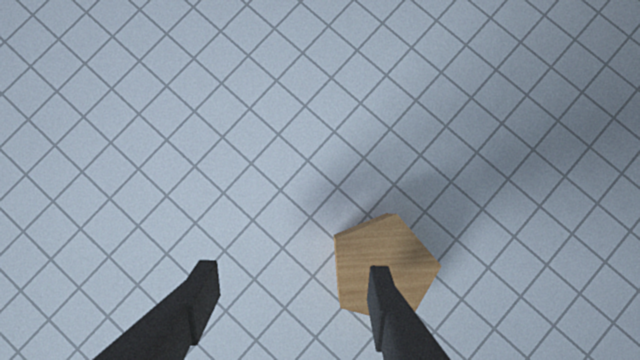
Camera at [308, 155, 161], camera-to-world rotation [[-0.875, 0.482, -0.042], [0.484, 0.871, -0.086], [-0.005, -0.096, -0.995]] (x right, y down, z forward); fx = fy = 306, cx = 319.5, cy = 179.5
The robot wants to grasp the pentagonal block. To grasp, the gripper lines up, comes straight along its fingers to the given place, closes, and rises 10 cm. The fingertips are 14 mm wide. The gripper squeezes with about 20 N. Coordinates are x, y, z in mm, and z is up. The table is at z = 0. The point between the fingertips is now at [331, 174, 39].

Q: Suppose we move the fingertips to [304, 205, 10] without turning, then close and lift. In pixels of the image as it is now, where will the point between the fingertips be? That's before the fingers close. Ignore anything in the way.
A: [380, 297]

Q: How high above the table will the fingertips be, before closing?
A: 10 mm

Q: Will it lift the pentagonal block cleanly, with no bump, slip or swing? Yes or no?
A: Yes

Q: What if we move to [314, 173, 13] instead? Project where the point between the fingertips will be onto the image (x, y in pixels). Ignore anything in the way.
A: [328, 248]

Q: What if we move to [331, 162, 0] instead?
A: [289, 243]

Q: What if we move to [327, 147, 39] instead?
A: [271, 215]
